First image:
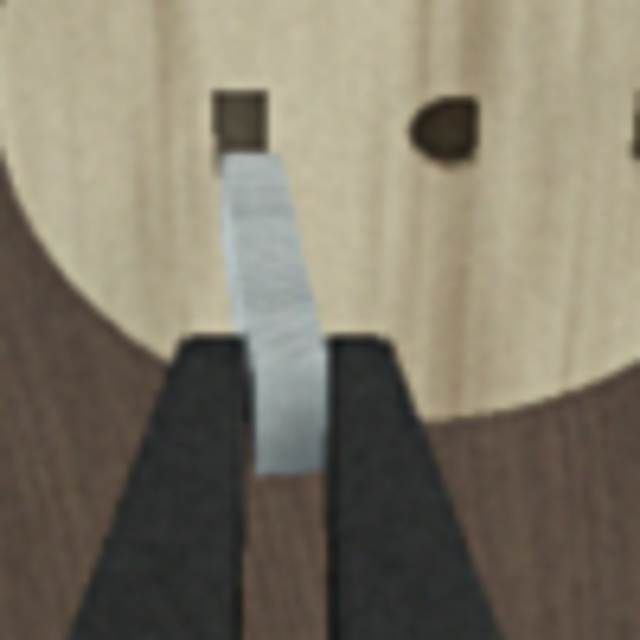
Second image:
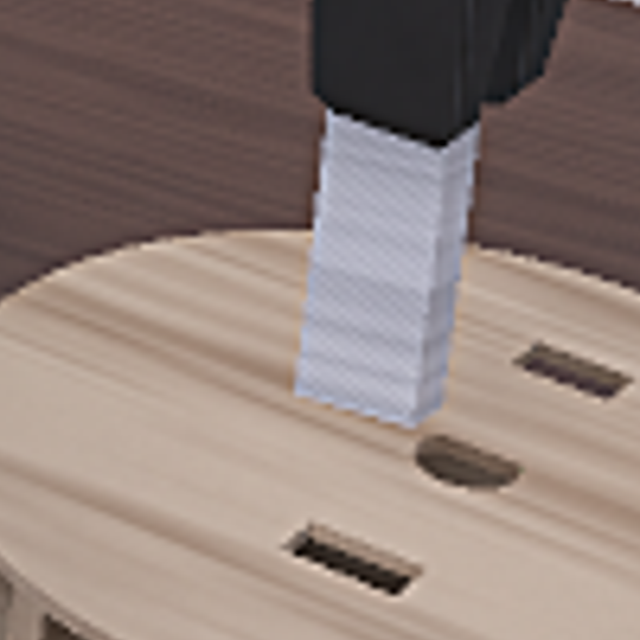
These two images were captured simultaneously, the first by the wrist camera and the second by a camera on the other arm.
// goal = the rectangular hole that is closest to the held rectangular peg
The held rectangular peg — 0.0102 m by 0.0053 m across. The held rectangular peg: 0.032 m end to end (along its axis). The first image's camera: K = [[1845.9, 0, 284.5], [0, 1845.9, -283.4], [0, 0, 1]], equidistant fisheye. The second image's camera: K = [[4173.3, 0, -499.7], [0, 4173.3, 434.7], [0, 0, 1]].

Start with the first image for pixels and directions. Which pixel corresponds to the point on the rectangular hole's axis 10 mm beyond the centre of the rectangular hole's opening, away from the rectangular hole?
(238, 196)
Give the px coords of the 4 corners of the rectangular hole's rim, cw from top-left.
(211, 88), (270, 89), (270, 179), (213, 179)
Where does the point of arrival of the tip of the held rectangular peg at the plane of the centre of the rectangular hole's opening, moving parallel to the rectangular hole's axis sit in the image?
(253, 120)
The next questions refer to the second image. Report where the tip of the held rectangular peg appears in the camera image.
(368, 401)
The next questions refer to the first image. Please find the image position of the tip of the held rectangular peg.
(251, 204)
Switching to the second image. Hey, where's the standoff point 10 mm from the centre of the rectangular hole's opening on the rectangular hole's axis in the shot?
(373, 452)
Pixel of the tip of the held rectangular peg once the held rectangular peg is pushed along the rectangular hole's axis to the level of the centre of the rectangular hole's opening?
(342, 544)
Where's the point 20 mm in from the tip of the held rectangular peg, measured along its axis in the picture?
(398, 162)
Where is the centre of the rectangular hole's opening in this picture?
(353, 558)
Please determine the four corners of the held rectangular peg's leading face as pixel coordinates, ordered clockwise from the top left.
(294, 393), (325, 375), (442, 408), (412, 427)
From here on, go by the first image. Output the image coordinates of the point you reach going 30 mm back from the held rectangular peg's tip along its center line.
(288, 403)
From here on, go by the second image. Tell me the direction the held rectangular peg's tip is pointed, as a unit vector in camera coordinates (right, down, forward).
[-0.04, 0.92, 0.39]
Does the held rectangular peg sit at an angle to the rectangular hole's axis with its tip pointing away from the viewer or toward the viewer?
toward
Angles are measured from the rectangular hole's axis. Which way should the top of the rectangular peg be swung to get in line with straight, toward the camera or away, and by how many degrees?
Toward the camera, 8°
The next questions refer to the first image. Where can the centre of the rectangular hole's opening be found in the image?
(241, 134)
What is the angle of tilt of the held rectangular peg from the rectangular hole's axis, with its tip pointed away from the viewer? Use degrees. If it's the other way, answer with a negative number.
+6
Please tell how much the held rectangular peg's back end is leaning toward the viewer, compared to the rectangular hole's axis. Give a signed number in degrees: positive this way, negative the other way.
+6
